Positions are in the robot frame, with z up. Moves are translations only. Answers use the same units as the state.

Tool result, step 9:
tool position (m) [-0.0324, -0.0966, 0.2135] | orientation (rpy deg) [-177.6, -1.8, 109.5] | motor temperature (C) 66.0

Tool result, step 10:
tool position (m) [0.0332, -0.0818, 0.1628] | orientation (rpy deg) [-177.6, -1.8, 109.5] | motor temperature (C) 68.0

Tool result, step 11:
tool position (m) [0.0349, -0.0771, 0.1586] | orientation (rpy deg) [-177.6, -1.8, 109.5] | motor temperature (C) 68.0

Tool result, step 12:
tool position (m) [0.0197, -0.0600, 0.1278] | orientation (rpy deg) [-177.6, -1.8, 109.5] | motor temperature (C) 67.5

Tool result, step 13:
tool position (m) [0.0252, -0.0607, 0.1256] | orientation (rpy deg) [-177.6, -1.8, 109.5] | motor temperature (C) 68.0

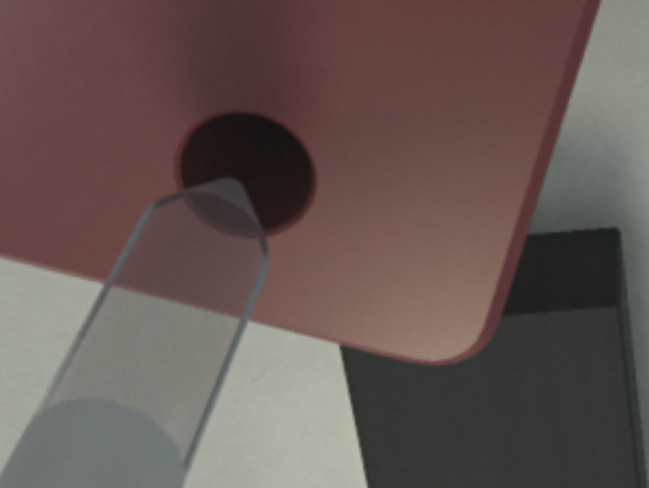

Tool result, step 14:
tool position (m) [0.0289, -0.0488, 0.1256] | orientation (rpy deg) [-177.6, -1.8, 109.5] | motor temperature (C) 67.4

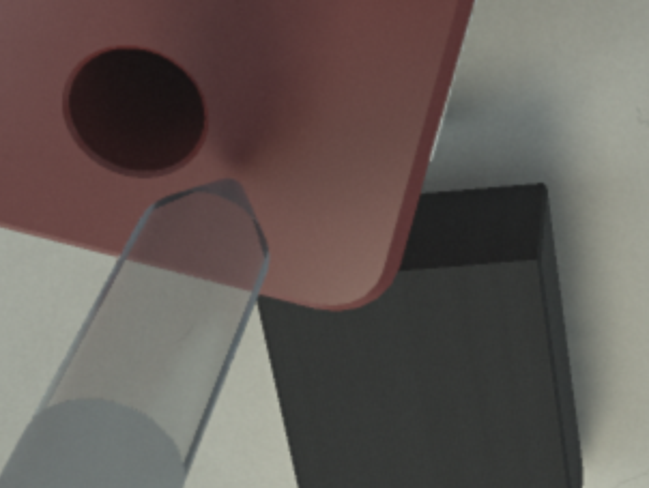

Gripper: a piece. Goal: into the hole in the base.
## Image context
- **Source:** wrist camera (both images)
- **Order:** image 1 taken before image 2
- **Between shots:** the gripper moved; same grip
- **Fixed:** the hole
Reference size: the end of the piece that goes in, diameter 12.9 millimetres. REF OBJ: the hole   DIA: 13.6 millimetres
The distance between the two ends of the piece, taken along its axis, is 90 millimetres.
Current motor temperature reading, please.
67.4 C
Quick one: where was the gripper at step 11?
[0.0349, -0.0771, 0.1586]
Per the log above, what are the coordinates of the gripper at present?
[0.0289, -0.0488, 0.1256]
